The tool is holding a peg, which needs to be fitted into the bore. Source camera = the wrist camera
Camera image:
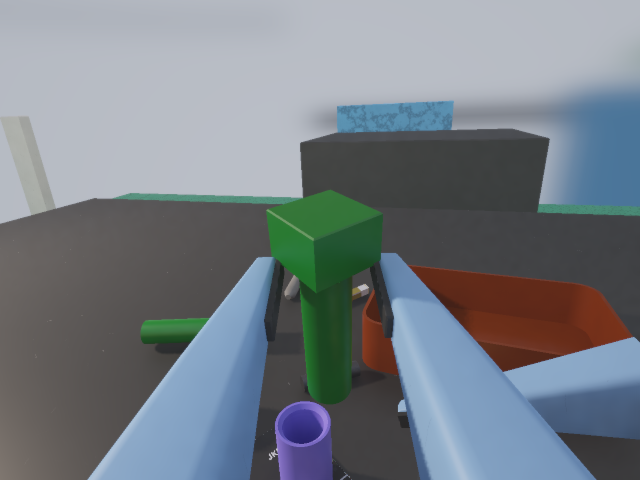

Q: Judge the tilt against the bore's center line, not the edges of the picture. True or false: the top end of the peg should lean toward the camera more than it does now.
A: False
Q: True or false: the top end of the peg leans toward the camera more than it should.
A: True
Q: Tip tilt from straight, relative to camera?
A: 10° away from the camera.
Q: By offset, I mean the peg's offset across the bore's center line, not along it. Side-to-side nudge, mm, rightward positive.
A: -13.6 mm
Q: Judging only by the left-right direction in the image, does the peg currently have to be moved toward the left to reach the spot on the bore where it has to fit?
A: Yes
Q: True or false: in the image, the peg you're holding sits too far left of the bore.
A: False
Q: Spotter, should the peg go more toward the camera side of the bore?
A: No
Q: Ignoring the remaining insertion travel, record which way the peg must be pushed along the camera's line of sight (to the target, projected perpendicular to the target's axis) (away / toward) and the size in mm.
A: Away, 3.6 mm
